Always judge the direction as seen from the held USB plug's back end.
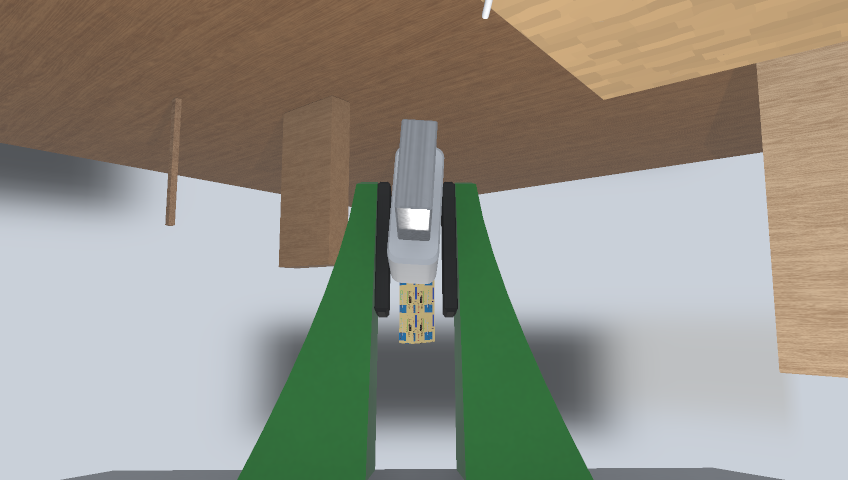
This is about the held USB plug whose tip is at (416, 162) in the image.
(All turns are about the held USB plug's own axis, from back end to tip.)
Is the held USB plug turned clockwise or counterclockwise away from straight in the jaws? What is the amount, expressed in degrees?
4° counterclockwise
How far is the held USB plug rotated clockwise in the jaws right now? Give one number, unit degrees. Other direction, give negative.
-4
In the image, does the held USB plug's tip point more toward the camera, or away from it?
toward
